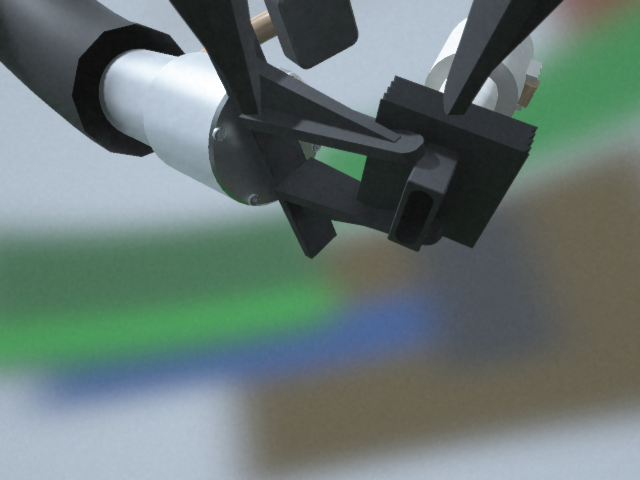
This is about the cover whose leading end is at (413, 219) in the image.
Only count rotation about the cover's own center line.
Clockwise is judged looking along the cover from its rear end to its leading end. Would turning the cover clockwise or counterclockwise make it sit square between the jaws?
clockwise
